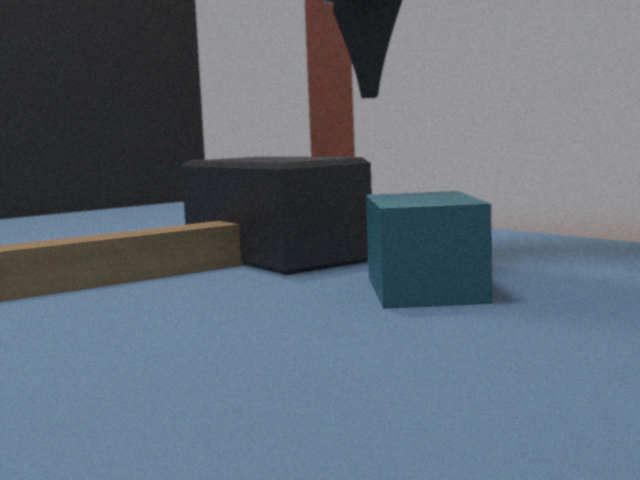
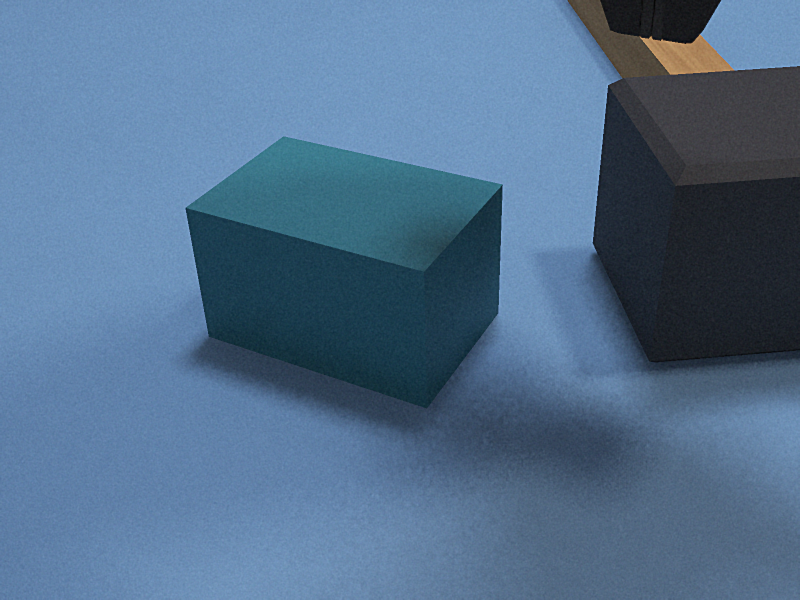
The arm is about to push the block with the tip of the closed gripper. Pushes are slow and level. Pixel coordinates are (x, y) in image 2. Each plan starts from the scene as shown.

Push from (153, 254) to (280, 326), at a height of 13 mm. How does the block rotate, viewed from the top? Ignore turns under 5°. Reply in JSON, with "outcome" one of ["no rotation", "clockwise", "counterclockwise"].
{"outcome": "counterclockwise"}

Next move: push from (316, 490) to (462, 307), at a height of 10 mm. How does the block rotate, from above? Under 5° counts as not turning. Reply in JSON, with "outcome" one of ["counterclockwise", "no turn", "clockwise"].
{"outcome": "counterclockwise"}

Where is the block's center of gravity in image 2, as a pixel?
(350, 263)

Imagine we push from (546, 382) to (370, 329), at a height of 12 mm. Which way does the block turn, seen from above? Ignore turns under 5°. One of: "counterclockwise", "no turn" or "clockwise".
clockwise

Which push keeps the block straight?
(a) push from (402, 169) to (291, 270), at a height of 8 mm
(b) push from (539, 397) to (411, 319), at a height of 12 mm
(b)
